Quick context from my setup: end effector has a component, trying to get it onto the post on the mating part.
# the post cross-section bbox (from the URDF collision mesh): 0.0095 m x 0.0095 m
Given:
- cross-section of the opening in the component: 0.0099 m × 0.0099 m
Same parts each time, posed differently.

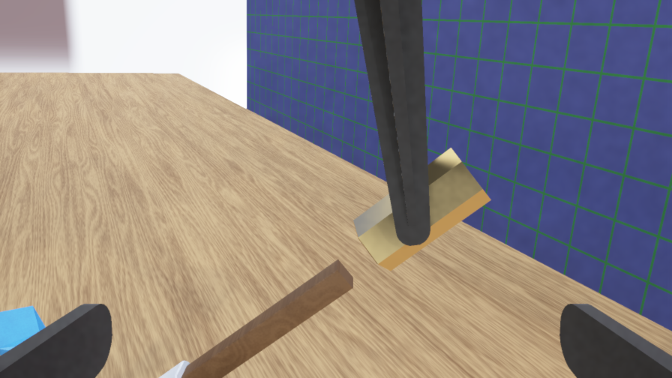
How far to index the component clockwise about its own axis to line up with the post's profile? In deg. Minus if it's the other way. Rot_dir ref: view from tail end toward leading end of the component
14.6

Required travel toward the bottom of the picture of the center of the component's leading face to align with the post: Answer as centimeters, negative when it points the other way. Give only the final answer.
0.3

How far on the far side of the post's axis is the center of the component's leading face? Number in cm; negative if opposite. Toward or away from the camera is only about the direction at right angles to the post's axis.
0.3
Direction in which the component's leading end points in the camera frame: [-0.78, 0.59, 0.21]
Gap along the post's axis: 1.3 cm

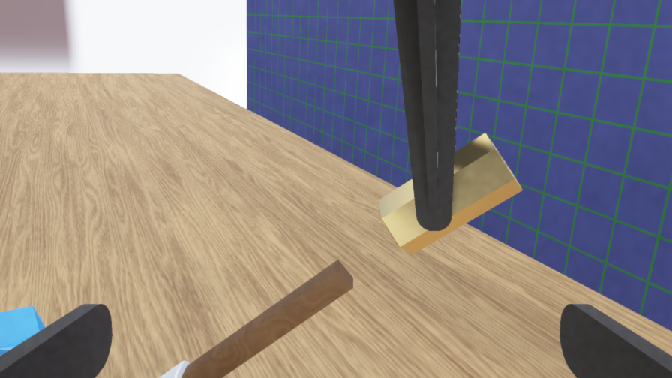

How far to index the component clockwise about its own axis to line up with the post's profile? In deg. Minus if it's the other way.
14.3

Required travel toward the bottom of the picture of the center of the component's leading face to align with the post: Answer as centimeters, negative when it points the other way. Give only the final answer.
0.3

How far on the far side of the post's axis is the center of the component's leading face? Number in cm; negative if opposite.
0.2
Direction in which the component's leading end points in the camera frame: [-0.80, 0.52, 0.29]
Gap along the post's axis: 2.5 cm

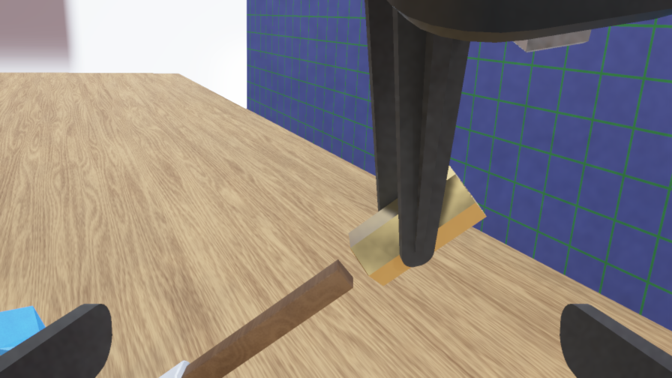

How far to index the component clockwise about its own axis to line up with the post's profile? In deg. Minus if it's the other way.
6.7

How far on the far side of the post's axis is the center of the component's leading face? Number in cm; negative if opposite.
0.1
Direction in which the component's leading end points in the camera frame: [-0.79, 0.58, 0.20]
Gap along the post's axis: 0.9 cm

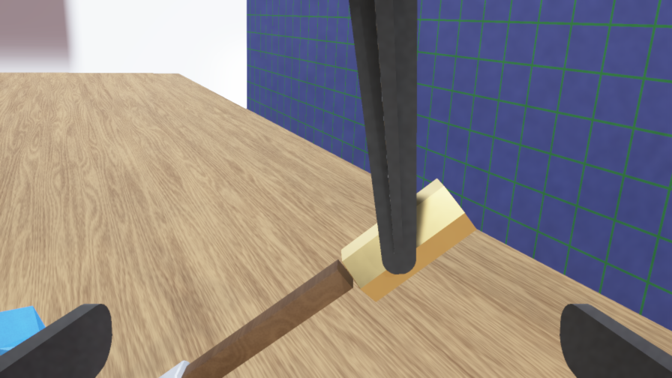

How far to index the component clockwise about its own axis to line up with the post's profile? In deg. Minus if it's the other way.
0.0

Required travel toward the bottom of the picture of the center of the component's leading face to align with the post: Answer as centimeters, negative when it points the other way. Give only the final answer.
-0.3

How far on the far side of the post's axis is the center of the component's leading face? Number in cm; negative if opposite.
0.1
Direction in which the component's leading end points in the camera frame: [-0.79, 0.60, 0.13]
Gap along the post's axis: 0.3 cm
